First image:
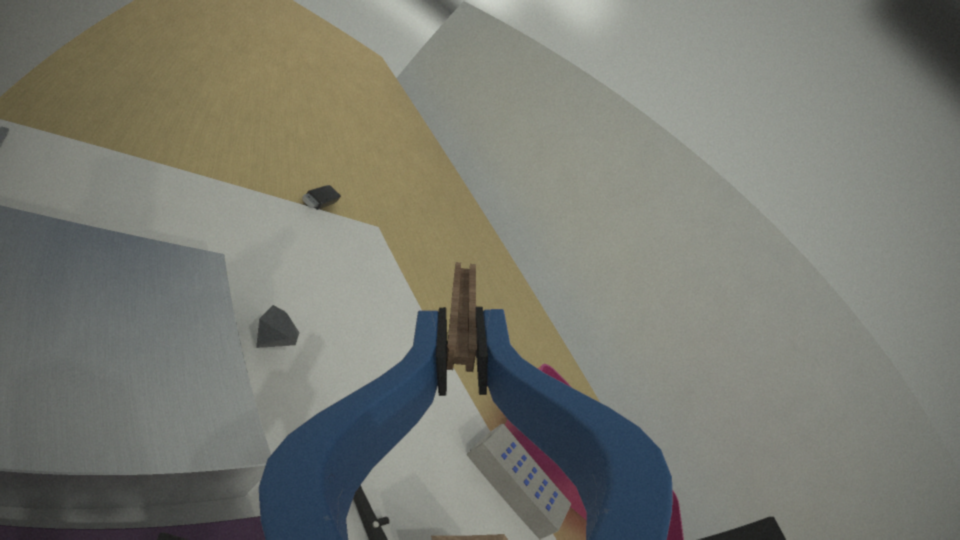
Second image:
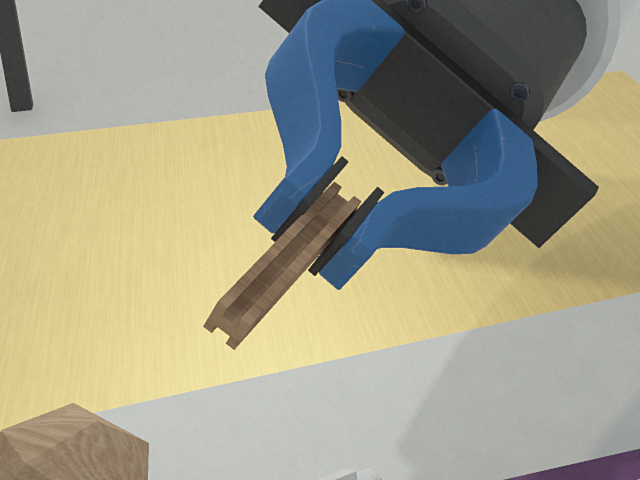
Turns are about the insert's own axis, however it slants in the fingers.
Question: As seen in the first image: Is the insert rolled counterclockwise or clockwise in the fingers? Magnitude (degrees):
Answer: clockwise, 7.0°
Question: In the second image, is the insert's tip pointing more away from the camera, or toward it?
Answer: toward
